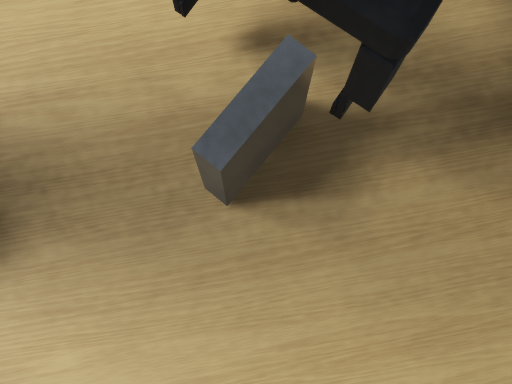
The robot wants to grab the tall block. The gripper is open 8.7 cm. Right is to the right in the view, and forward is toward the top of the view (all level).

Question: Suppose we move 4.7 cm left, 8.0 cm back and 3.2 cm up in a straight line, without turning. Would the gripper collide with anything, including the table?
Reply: No.
